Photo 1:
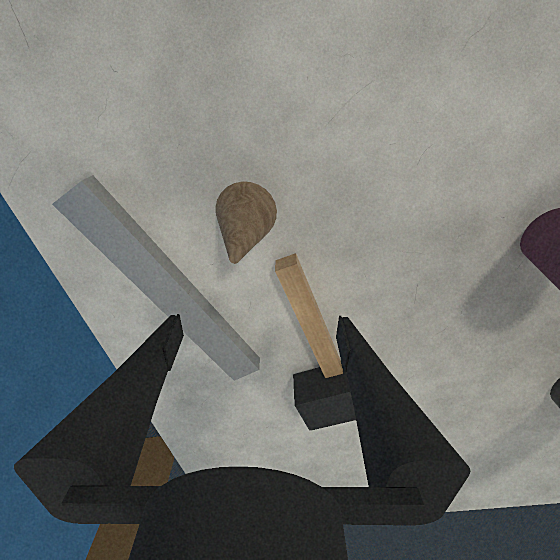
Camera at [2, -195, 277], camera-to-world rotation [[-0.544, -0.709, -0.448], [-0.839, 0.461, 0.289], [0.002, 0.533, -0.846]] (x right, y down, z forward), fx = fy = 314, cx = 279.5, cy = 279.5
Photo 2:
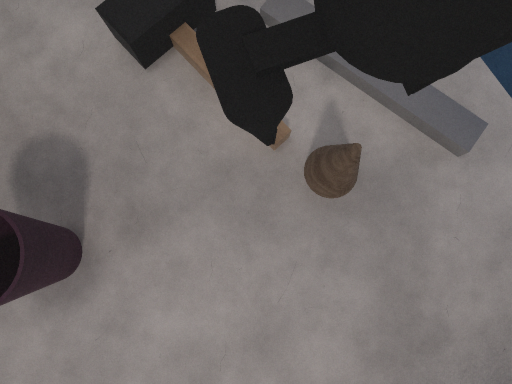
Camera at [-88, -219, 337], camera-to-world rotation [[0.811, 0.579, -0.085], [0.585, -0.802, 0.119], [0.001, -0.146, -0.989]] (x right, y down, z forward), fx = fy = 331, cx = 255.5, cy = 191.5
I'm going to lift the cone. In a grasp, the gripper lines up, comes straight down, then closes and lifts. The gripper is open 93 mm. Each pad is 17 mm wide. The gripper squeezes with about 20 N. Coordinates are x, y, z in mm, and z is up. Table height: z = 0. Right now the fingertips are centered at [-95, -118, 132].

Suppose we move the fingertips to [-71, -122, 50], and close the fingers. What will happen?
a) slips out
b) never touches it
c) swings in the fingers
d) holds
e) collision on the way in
d

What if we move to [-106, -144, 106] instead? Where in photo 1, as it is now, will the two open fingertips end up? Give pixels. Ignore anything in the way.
[232, 292] and [373, 294]

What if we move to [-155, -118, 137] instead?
[241, 386] and [379, 387]

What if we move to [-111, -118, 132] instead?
[199, 340] and [348, 341]

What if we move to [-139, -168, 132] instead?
[290, 337] and [441, 339]

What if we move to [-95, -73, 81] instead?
[155, 306] and [275, 307]

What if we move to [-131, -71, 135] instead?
[164, 390] and [300, 391]

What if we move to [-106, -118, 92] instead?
[207, 298] and [335, 299]
